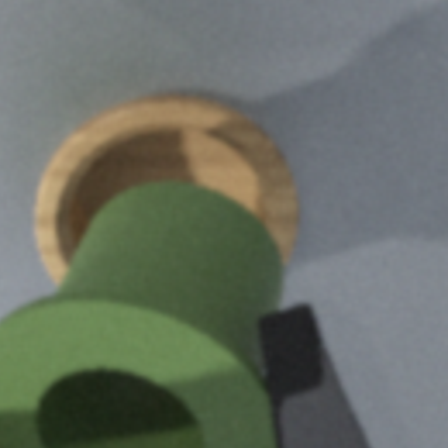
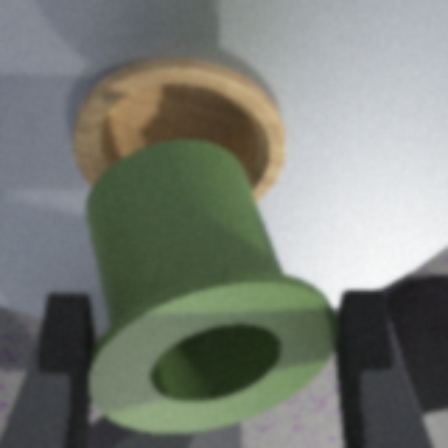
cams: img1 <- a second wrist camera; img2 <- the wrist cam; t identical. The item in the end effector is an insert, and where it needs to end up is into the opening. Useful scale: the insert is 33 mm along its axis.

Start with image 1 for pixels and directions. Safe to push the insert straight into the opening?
No. Swing the insert's tail end 16.3 degrees right and 2.4 degrees closer to the camera, pivoting on its leading end. Move the insert 1 mm left. Then push it straight in.
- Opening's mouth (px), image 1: (168, 225)
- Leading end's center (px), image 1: (183, 270)
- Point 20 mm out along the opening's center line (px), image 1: (177, 300)
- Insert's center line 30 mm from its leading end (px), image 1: (125, 418)
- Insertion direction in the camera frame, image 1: [0.01, -0.36, 0.93]
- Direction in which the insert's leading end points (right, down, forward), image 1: [0.28, -0.42, 0.86]
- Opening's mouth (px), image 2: (178, 153)
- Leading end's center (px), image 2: (166, 201)
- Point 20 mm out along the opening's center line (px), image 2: (170, 239)
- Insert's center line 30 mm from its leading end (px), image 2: (211, 348)
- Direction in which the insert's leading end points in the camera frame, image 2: [-0.16, -0.58, 0.80]
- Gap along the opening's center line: 12 mm
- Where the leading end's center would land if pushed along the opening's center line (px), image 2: (171, 150)
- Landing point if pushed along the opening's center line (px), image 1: (177, 226)
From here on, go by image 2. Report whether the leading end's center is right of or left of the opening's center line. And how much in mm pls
Left, 1 mm
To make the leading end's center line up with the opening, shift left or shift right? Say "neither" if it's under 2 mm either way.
neither
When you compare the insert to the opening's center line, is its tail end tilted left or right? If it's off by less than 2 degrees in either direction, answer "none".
Right
